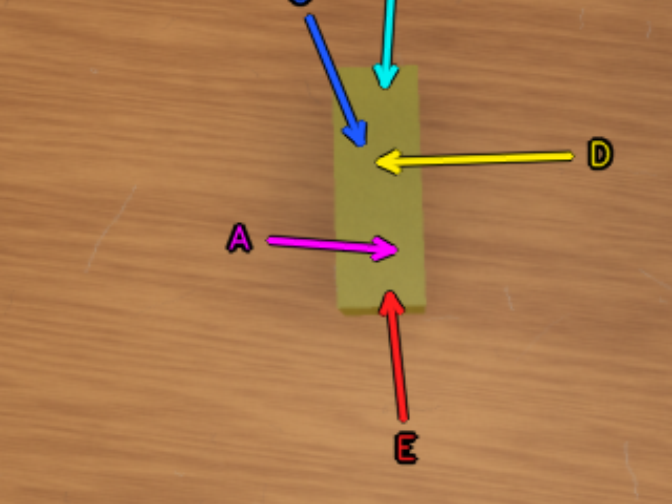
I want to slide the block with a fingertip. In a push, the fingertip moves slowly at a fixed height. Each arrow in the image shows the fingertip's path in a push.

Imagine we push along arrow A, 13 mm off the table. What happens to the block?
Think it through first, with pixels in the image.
The push goes from (270, 240) to (392, 250).
In the image, it goes mostly right.
The center of mass is at (379, 194).
The push's line passes below the center of mass.
Pushing right, below the center of mass, turns it counterclockwise.
Answer: It slides, and turns counterclockwise by about 30° (seen from above).
